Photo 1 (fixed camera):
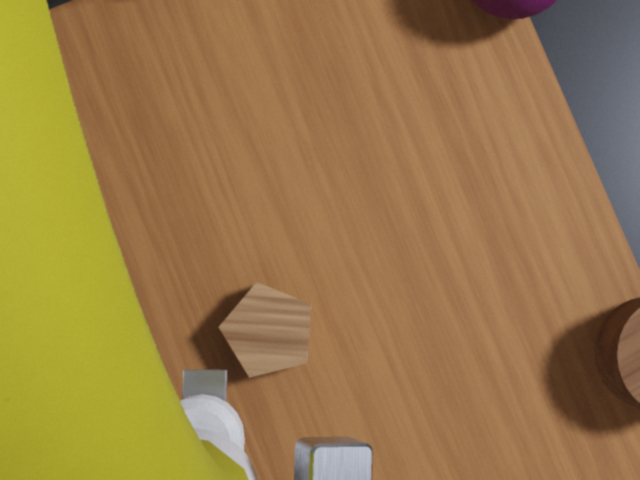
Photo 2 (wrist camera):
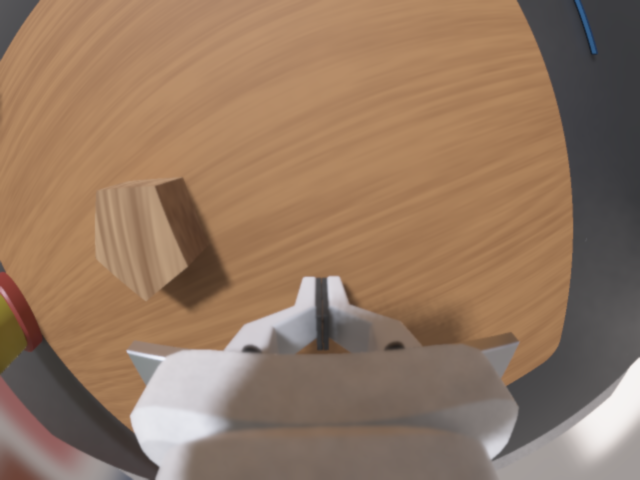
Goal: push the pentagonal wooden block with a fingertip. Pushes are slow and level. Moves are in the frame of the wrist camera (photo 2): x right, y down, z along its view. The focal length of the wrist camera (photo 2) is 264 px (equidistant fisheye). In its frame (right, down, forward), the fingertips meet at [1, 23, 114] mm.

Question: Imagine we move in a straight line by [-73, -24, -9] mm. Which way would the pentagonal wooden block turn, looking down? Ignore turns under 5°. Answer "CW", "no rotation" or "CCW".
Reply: no rotation

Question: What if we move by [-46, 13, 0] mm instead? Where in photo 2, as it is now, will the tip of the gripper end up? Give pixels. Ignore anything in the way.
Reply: [223, 317]
